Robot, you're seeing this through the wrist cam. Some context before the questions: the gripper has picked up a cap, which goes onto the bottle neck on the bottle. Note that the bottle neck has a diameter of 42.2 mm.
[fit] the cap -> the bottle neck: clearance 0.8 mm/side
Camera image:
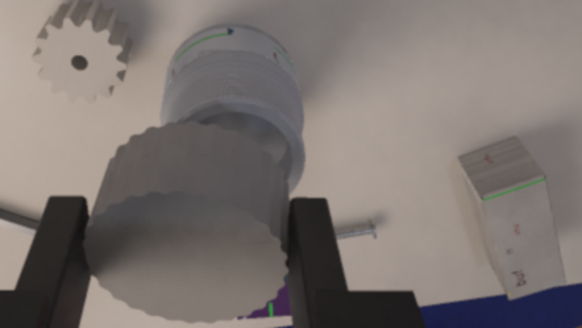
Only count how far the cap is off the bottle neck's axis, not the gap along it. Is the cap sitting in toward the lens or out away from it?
in

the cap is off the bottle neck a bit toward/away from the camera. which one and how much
toward, 3 mm

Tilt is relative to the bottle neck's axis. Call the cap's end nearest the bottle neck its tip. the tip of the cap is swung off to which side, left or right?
right

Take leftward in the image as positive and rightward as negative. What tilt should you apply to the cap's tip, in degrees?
6°

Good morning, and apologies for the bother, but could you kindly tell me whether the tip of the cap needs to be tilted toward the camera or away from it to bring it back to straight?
Away

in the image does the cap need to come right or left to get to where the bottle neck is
right
